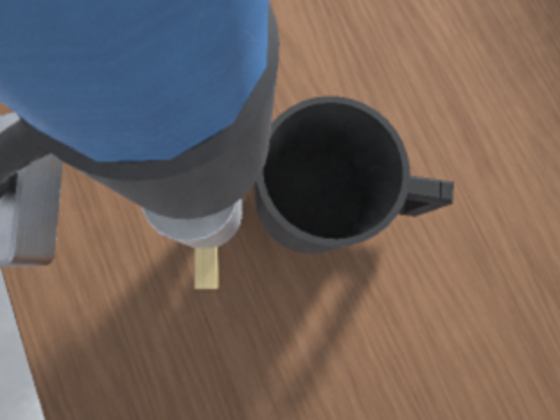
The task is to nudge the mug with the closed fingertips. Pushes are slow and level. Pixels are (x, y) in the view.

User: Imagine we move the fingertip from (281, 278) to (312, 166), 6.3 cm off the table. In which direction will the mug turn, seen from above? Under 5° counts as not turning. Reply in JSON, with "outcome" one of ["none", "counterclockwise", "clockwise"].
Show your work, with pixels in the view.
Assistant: In the view, it goes mostly up.
The center of mass is at (328, 189). Projected to the push's height, it's at (335, 181).
The push's line passes left of the center of mass.
Pushing up, left of the center of mass, turns it clockwise.
Answer: {"outcome": "clockwise"}
